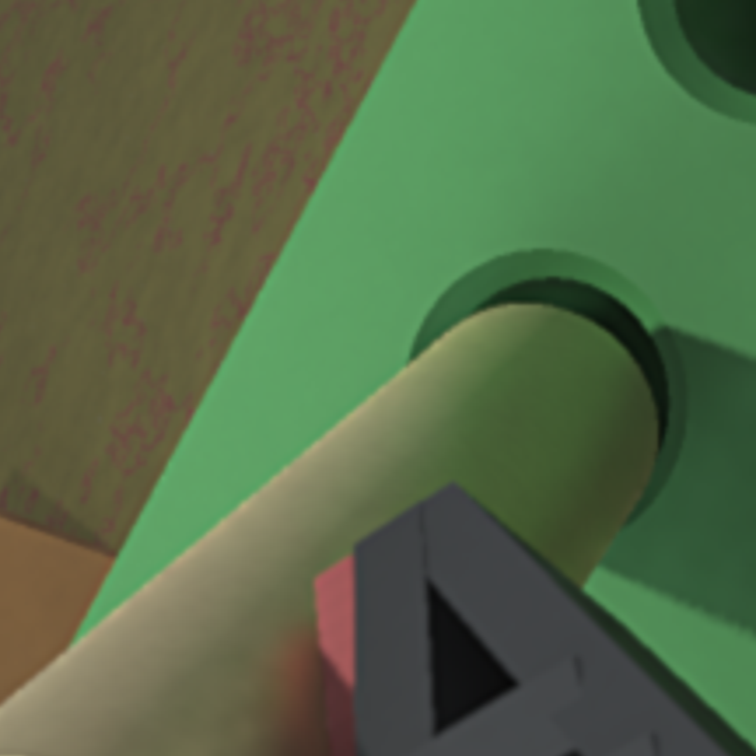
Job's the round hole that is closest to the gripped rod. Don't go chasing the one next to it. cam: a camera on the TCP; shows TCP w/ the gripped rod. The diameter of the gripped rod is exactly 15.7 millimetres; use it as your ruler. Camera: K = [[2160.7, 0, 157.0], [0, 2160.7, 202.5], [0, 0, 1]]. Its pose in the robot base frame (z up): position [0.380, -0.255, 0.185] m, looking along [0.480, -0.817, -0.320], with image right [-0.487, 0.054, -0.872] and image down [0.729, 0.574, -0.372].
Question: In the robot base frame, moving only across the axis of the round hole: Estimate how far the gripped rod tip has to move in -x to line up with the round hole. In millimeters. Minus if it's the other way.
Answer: 0.5
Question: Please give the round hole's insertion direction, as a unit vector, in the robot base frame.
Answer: [0.19, -0.63, -0.76]
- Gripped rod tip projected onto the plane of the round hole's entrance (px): (554, 424)
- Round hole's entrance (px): (540, 399)
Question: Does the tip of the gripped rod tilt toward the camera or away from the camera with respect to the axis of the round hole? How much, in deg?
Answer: 8 degrees away
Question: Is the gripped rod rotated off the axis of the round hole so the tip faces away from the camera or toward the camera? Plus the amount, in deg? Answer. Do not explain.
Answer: 8 degrees away
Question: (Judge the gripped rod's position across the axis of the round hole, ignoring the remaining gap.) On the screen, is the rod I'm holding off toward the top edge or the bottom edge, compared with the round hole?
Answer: bottom
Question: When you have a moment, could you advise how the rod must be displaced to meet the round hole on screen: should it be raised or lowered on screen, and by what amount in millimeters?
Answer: Raised, 1.7 mm
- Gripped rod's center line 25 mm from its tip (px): (426, 546)
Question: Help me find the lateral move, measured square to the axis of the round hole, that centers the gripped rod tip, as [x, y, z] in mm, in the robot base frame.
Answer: [-0.5, -1.4, 1.1]
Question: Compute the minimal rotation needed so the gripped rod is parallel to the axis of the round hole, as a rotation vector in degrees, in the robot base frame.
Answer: [15, 0, 4]
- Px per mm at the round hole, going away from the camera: 14.5
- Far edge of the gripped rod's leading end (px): (413, 435)
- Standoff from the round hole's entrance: 3.7 mm
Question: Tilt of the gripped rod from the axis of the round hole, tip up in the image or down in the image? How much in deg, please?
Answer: 14 degrees up
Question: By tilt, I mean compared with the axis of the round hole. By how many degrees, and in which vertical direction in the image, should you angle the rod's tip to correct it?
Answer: 14° down
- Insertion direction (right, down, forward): [0.53, 0.06, 0.84]
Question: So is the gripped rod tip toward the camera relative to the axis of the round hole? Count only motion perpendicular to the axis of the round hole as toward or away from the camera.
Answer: Yes
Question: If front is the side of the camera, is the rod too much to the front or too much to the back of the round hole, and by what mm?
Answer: Too much to the front, 0.8 mm.
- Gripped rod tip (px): (532, 426)
